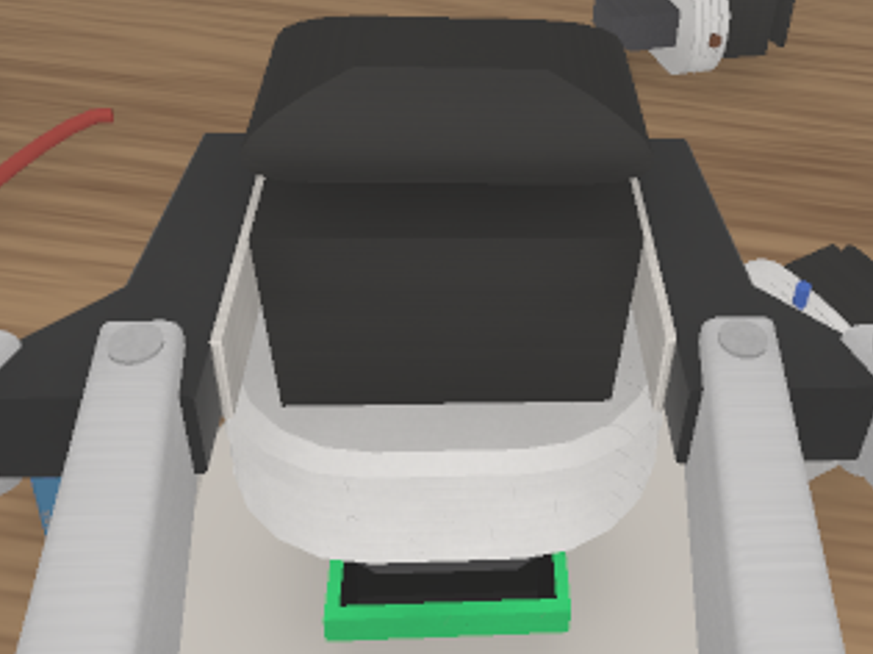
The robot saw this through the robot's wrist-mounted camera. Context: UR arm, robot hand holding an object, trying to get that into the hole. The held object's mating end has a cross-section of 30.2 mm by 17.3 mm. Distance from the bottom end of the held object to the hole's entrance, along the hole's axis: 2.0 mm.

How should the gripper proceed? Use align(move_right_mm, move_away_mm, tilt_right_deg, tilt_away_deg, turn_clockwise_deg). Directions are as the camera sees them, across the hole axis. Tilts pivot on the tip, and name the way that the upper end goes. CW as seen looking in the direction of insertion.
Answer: align(0.2, 0.1, 0, 0, 0)
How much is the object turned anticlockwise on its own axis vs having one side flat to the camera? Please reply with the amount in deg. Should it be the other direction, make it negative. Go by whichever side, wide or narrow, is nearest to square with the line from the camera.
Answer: 0
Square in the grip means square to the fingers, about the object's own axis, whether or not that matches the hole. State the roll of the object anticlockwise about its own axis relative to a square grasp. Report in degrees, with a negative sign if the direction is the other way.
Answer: 0
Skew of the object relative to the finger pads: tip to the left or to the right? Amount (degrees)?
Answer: 0°
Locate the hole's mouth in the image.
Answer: (449, 543)
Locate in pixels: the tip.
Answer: (448, 536)
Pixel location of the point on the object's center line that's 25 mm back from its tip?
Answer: (449, 432)
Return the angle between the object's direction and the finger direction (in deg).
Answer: 90
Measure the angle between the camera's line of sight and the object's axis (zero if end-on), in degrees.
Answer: 34
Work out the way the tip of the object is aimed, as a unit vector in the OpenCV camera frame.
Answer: [-0.07, 0.82, 0.56]
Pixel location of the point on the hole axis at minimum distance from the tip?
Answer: (449, 536)
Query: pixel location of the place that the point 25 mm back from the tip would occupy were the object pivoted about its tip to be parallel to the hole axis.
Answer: (449, 431)
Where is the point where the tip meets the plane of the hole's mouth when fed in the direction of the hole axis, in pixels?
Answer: (448, 544)
